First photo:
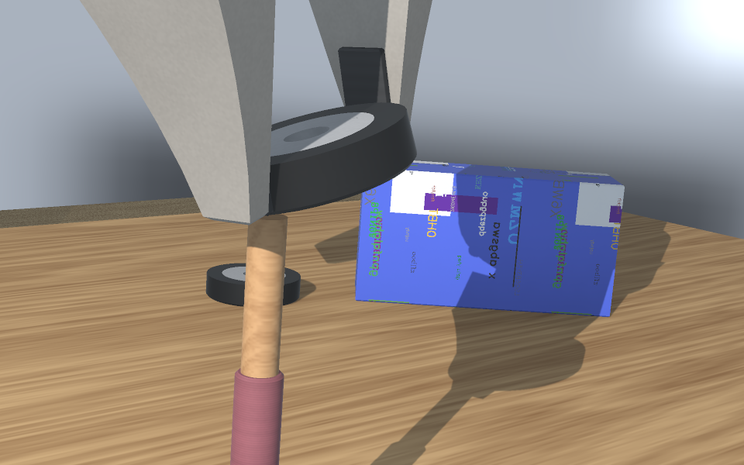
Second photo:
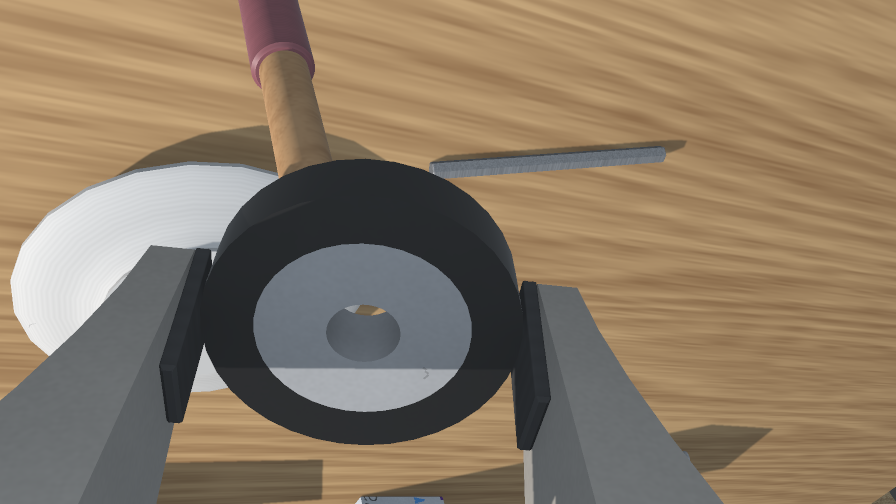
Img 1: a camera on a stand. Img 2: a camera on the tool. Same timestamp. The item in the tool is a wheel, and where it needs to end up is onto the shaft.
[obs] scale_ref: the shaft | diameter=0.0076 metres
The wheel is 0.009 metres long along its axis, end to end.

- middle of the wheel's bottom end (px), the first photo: [318, 180]
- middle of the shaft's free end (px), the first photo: [268, 216]
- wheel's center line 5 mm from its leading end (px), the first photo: [312, 155]
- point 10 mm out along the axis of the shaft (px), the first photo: [271, 165]
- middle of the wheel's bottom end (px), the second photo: [367, 288]
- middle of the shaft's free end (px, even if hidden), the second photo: [315, 212]
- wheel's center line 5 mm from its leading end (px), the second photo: [365, 312]
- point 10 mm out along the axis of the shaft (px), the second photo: [328, 268]
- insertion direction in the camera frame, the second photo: [-0.26, -0.72, 0.64]
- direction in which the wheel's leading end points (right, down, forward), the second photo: [-0.03, -0.57, 0.82]
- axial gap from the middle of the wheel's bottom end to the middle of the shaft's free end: 8 mm
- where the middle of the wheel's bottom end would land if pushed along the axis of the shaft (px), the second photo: [356, 247]
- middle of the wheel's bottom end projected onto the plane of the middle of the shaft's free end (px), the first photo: [316, 218]
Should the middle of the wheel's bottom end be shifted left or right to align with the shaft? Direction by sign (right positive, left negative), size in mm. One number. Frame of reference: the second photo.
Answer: -4
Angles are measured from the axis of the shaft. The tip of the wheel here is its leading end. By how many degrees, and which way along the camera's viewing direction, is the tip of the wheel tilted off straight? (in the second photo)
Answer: 15° away from the camera
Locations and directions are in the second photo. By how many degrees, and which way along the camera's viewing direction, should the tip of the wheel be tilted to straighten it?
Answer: 15° toward the camera
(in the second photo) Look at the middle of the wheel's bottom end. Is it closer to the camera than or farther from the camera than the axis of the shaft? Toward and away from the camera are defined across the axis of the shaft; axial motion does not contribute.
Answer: farther
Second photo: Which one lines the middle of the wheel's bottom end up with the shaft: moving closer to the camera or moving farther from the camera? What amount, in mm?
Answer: 8 mm closer
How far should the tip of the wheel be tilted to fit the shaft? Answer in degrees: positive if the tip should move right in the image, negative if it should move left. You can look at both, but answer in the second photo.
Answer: -12°
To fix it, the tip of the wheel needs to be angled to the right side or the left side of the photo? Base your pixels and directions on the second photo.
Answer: It needs to be angled to the left side.
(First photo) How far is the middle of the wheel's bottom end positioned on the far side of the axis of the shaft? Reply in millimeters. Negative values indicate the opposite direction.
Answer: 0
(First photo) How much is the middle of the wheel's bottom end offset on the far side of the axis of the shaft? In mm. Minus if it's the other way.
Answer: 0
